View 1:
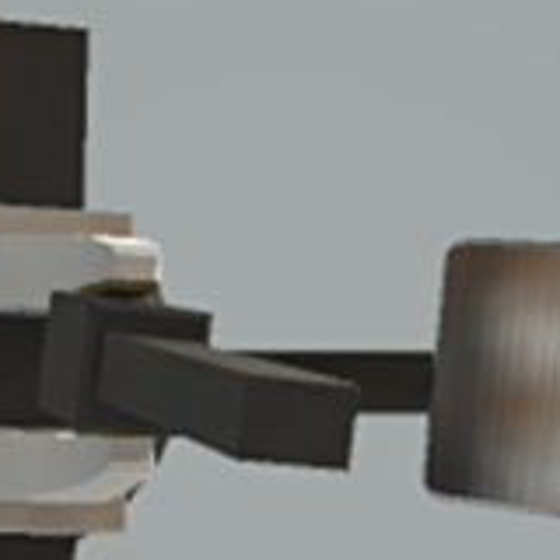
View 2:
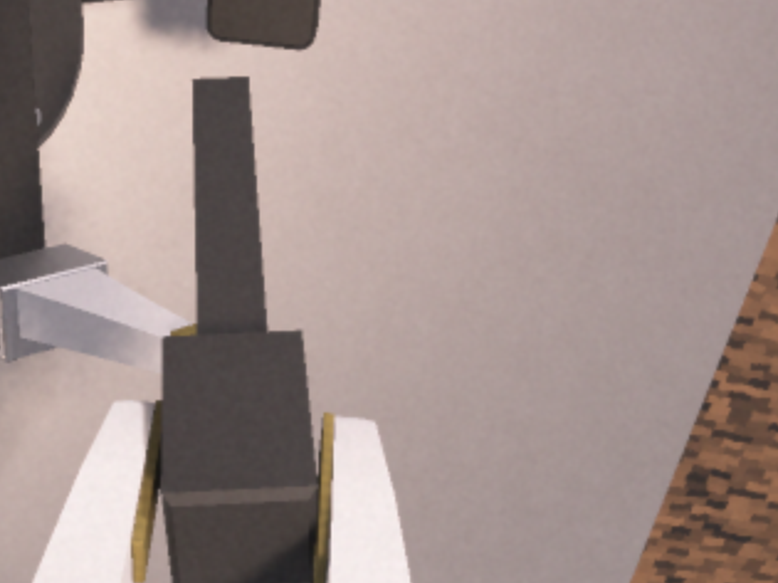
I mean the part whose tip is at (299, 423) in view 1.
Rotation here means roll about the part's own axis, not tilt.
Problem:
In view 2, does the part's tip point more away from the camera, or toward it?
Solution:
Away

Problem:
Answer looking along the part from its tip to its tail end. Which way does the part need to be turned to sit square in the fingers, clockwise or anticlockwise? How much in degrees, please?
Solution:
4 degrees anticlockwise
